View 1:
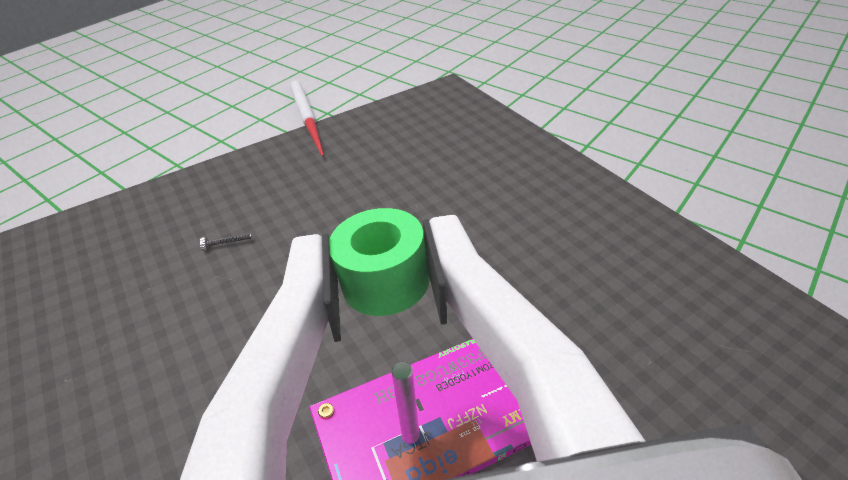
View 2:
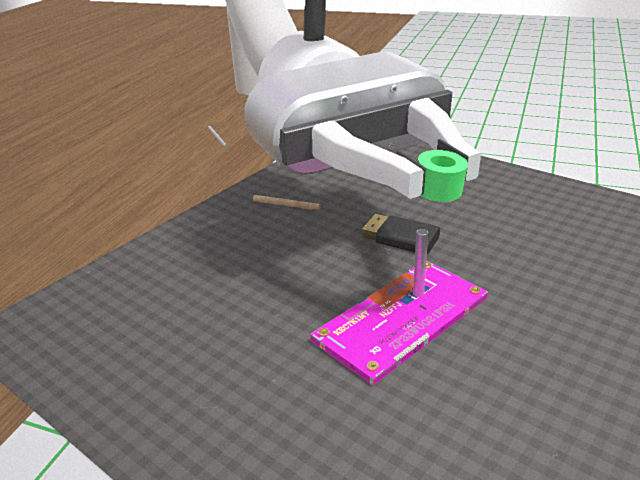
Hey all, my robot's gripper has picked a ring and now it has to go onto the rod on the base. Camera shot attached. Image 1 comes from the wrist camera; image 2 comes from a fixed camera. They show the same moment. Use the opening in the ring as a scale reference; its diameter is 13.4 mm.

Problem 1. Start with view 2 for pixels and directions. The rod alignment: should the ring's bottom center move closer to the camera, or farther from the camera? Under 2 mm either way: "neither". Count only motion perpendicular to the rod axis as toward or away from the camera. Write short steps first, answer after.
View 2: bottom at (437, 190), rod at (422, 231)
View 1: bottom at (386, 282), rod at (401, 370)
Let g be the gap along the axis, d the offset away from view 2's camera, and s the offset to the right in view 2
s ≈ 6.7 mm
In view 2 it looks 22.2 mm out along the axis: 0.85 g + 0.53 d - 0.01 s = 22.2
In view 1 it looks 24.3 mm out along the axis: 0.53 g - 0.67 d + 0.52 s = 24.3
Solving: g = 30.5 mm, d = -6.9 mm
Answer: farther

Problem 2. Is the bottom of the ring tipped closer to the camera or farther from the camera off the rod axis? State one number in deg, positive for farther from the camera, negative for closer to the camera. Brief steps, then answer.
If it were straight, the ring would be seen about 62° from end-on
It's seen about 62° from end-on
Its back end leans 62 - 62 = 0°
Answer: 0

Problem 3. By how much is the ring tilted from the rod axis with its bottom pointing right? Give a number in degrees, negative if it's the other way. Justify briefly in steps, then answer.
Bottom at (437, 190)
10 mm back along its center line: (440, 173)
If it were straight, that would be at (439, 172)
The difference has a component of 1.7 px right
At about 1.98 px/mm, that's 1.7 / 1.98 = 0.9 mm
Its back end leans asin(0.9 / 10) = 5° that way, so its bottom points left
Answer: -5
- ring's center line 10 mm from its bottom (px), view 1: (380, 256)
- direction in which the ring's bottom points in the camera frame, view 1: [0.11, 0.75, 0.65]
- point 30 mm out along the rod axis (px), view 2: (425, 184)
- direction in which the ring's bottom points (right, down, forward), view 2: [-0.05, 0.83, 0.56]
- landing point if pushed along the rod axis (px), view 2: (434, 238)
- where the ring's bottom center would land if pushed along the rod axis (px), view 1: (395, 344)

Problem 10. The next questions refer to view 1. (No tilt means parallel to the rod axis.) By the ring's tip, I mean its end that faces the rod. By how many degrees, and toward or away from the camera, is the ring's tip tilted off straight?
3 degrees, toward the camera.
